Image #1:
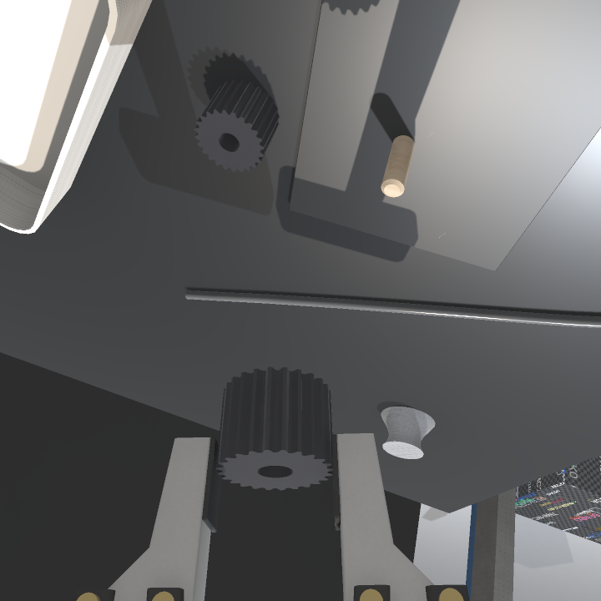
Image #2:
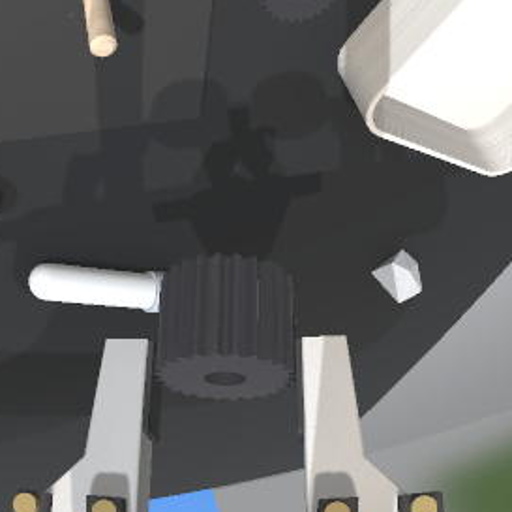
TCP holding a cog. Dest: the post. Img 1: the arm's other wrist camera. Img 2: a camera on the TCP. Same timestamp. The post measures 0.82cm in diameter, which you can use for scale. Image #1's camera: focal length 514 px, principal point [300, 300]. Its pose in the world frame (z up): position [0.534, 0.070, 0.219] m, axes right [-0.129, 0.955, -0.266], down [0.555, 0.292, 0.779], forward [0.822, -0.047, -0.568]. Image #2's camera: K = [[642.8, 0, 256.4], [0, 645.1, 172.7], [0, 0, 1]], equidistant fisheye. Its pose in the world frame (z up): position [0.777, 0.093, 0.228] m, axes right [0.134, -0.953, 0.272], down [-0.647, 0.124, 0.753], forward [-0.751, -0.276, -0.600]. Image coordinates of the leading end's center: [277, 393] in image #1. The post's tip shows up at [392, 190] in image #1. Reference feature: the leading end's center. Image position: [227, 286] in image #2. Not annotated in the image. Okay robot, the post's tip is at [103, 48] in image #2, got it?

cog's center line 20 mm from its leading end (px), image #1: [275, 469]
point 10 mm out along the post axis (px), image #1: [387, 209]
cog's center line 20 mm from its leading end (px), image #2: [225, 375]
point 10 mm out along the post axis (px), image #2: [107, 70]
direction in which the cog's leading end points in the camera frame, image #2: [0.00, -0.79, 0.61]
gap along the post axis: 85.2 mm
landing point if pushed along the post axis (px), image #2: [157, 36]
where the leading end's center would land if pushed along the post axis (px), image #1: [346, 183]
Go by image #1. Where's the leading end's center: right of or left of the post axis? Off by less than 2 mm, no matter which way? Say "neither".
left
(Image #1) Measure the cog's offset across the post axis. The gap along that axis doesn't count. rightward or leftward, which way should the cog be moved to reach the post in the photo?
rightward
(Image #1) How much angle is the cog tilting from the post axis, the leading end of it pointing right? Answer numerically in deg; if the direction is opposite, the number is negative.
-15.4
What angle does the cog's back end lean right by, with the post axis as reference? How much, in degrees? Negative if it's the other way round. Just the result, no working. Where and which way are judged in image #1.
15.4
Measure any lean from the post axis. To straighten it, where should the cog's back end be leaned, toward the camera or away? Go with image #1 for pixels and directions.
It should be leaned away from the camera.
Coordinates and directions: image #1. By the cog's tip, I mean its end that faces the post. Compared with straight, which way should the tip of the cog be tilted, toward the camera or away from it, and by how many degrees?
Toward the camera, 3.1°
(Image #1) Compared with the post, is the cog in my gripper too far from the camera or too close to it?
It's too far from the camera.
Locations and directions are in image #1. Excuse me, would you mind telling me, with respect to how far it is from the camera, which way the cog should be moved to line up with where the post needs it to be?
Nearer the camera
